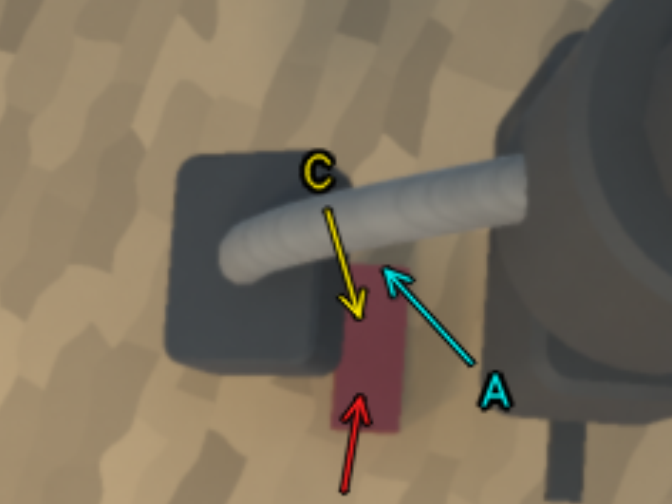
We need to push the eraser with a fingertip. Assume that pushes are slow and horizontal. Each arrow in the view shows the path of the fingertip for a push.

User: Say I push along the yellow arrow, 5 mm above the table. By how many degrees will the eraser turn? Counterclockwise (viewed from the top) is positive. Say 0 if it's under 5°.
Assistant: 0
